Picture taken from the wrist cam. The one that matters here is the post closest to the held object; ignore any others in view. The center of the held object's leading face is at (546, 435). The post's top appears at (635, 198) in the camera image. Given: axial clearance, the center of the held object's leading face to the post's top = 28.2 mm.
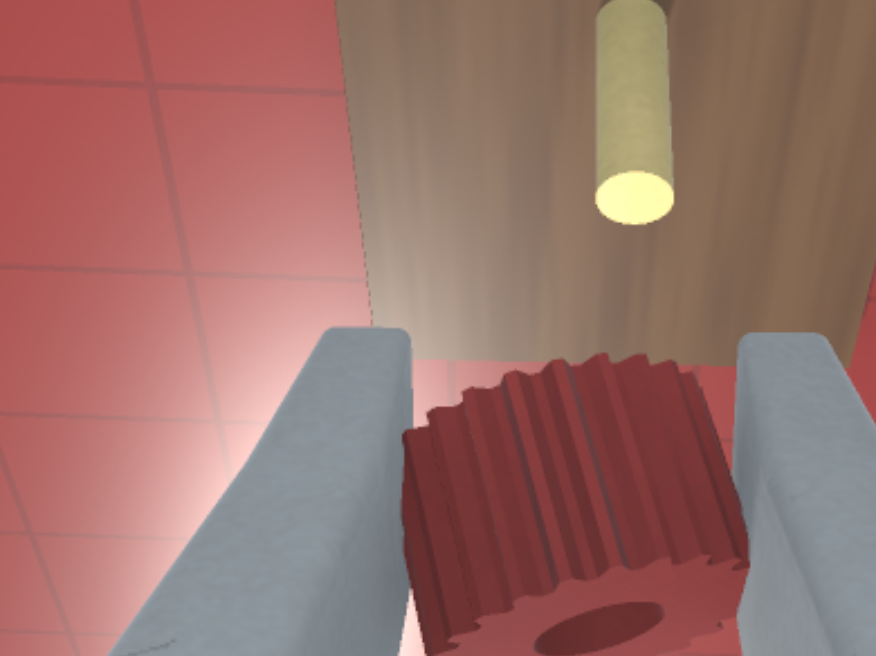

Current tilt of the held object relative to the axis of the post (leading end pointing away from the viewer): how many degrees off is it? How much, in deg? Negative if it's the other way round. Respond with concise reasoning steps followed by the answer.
If it were straight, the held object would be seen about 56° from end-on
It's seen about 66° from end-on
Its rear end leans 66 - 56 = 10° away from the viewer, so its leading end points toward the viewer
Answer: -10
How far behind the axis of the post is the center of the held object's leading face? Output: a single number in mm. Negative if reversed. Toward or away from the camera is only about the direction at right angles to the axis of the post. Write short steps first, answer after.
Leading end at (546, 435), post at (635, 198)
Gap along the axis ≈ 28.2 mm
Pushed straight on, it lands at (553, 135)
Its miss has a component of 62.9 px toward the viewer
Scale that way ≈ 8.45 px/mm
Offset = 62.9 / 8.45 = 7.4 mm
Answer: -7.4
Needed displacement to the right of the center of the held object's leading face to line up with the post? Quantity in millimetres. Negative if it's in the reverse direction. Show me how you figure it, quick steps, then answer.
Leading end at (546, 435), post at (635, 198)
Gap along the axis ≈ 28.2 mm
Pushed straight on, it lands at (553, 135)
Its miss has a component of 81.0 px to the left
Scale that way ≈ 12.35 px/mm
Offset = 81.0 / 12.35 = 6.6 mm
Answer: 6.6
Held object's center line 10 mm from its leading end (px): (584, 575)
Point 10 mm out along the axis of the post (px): (637, 293)
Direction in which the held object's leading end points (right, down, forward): [-0.25, -0.81, 0.53]
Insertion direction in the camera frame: [0.02, -0.73, 0.68]
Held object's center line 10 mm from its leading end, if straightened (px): (543, 568)
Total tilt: 18 deg
